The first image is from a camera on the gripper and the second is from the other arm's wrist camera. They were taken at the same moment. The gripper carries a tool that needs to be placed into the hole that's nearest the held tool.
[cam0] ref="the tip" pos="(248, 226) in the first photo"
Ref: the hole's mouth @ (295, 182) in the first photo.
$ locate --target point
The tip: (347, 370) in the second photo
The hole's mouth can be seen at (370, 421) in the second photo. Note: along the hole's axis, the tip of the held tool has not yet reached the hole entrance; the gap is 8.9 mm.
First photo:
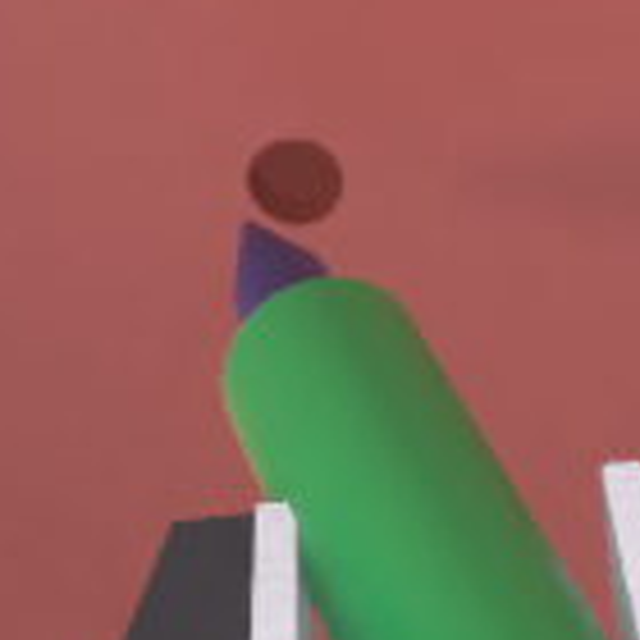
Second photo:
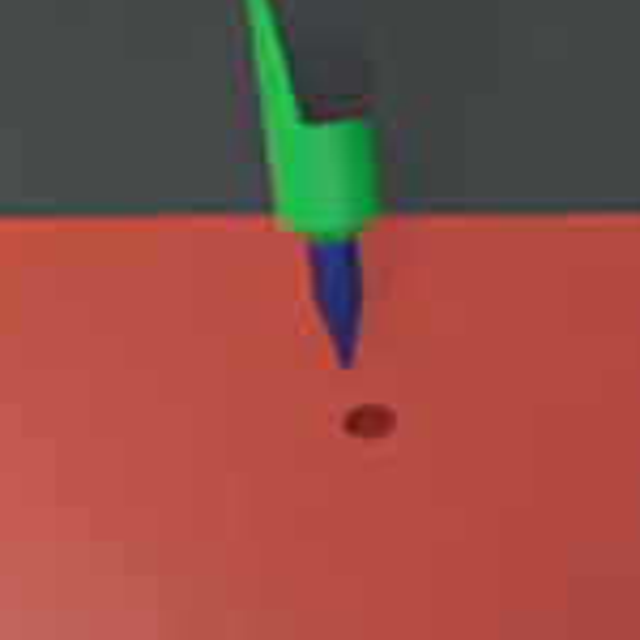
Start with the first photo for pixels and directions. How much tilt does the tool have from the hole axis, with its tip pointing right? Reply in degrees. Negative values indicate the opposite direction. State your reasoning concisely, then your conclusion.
Tip at (248, 226)
30 mm back along its center line: (388, 497)
If it were straight, that would be at (162, 534)
The difference has a component of 209.9 px right
At about 20.83 px/mm, that's 209.9 / 20.83 = 10.1 mm
Its back end leans asin(10.1 / 30) = 20° that way, so its tip points left
Final answer: -20
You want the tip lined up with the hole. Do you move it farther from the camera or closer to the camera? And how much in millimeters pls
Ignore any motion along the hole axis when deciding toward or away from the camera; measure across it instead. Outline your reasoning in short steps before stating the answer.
The first photo: tip at (248, 226), hole at (295, 182)
The second photo: tip at (347, 370), hole at (370, 421)
Let g be the gap along the axis, d the offset away from the first photo's camera, and s the offset to the right in the first photo
s ≈ -2.1 mm
In the first photo it looks 3.2 mm out along the axis: 0.48 g + 0.88 d + 0.01 s = 3.2
In the second photo it looks 5.7 mm out along the axis: 0.76 g - 0.22 d + 0.62 s = 5.7
Solving: g = 8.9 mm, d = -1.2 mm
Final answer: 1.2 mm farther
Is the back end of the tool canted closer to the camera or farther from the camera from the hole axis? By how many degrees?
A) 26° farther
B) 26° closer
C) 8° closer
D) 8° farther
C
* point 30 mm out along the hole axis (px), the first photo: (225, 460)
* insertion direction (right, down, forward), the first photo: [0.07, -0.30, 0.95]
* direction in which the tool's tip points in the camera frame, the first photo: [-0.29, -0.25, 0.92]
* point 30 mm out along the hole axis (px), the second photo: (346, 203)
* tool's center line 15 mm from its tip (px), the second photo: (331, 237)
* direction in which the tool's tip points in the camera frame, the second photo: [0.06, 0.89, 0.45]
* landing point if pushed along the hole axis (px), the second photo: (354, 432)
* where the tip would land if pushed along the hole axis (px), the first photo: (267, 155)
